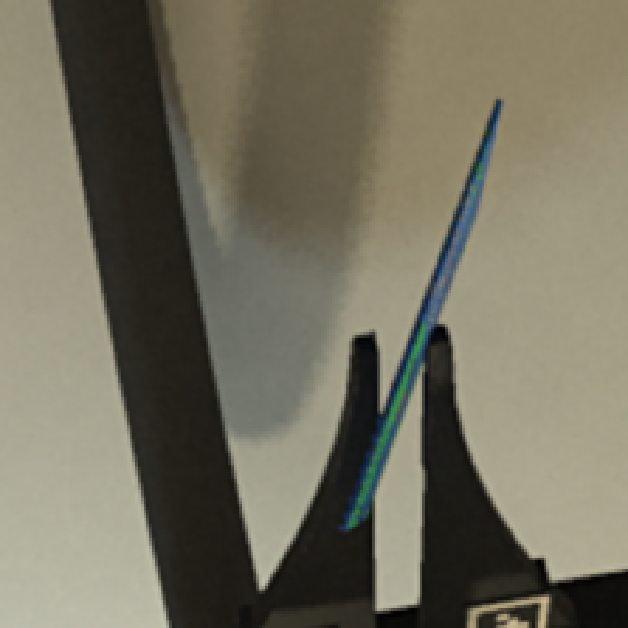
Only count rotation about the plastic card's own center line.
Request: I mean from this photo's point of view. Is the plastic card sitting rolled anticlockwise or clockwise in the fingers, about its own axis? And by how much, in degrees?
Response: 28.1 deg clockwise
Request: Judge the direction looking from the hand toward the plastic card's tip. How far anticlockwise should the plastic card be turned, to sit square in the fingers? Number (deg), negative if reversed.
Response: -28.1
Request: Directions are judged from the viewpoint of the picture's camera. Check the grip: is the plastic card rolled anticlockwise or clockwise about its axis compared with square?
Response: Clockwise
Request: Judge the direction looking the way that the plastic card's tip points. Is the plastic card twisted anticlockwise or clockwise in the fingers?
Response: Anticlockwise
